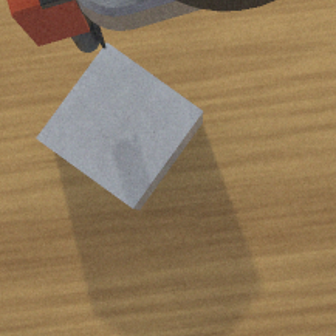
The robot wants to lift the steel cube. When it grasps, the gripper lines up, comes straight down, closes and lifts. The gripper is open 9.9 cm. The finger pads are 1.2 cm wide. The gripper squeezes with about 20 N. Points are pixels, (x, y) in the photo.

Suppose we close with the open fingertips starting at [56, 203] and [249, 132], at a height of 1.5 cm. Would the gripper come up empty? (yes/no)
yes
